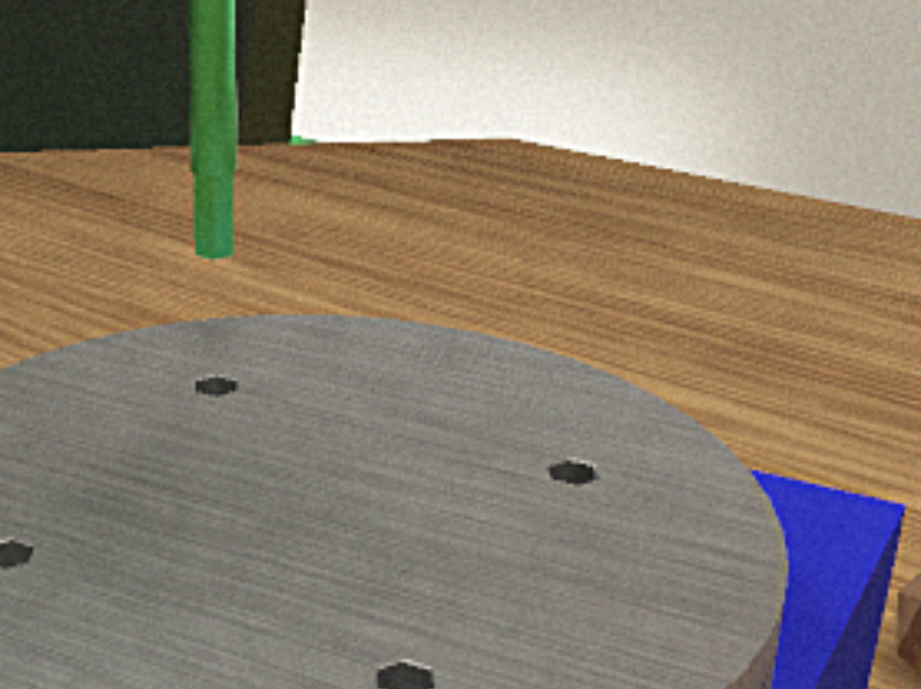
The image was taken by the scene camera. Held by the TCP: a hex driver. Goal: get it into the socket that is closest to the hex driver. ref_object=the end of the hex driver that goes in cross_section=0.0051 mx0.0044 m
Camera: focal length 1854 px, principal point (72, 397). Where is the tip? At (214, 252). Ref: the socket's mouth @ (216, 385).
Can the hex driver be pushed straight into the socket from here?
Yes. It's lined up and straight, so guide it straight in.
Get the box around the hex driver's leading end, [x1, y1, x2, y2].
[194, 244, 234, 261]
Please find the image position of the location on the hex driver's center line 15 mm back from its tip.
(212, 126)
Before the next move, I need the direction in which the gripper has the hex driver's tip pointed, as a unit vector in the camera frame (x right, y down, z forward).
[0.05, 0.89, 0.46]
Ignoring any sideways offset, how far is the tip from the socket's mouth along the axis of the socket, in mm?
16.8 mm
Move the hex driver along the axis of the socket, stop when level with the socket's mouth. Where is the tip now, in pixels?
(216, 385)
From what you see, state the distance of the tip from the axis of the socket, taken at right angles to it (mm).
0.0 mm
